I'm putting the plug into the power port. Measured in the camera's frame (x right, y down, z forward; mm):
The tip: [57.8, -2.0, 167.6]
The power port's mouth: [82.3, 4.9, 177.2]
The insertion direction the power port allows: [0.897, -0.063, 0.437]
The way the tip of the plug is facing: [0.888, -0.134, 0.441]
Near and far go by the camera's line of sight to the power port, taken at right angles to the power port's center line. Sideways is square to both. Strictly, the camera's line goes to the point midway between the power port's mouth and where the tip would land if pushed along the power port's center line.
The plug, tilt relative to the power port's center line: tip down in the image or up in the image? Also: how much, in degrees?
4° up

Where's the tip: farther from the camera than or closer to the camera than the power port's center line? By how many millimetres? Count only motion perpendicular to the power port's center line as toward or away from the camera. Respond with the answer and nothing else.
1.4 mm farther

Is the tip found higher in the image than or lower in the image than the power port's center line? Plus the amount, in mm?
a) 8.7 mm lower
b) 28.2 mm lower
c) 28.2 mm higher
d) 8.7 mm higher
d
